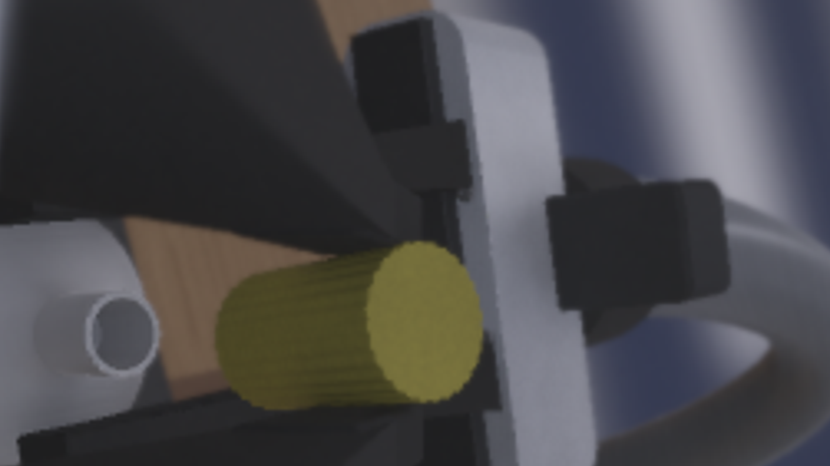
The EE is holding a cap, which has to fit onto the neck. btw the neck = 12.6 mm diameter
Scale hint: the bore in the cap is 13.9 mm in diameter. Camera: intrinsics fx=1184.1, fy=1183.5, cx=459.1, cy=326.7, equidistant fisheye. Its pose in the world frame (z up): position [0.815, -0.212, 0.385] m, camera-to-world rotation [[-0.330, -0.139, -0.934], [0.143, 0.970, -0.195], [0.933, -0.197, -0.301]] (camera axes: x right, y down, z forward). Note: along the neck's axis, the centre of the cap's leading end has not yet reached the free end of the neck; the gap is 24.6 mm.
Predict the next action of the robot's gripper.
Tilt the cap's rear end 4.3° down in the image, pivoting on its leading end. Move the cap 0.9 mm up in the image and 8.6 mm closer to the camera. Then guide it straight on.

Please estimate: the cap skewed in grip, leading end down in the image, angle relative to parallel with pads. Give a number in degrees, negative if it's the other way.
4.4

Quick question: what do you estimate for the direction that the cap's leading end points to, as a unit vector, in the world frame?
[-0.43, -0.16, -0.89]

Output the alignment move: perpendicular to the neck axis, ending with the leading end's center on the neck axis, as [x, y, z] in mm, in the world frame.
[7.8, -0.6, -3.6]

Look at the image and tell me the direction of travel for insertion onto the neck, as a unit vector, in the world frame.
[-0.42, -0.23, -0.88]

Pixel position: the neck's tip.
[123, 333]

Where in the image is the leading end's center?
[271, 340]

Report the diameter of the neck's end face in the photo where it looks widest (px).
88 px

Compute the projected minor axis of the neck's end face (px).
76 px

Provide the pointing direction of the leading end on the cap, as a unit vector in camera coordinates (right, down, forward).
[-0.71, 0.08, 0.70]

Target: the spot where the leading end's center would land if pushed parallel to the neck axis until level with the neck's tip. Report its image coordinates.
[173, 340]

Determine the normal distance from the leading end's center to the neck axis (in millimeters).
8.6 mm
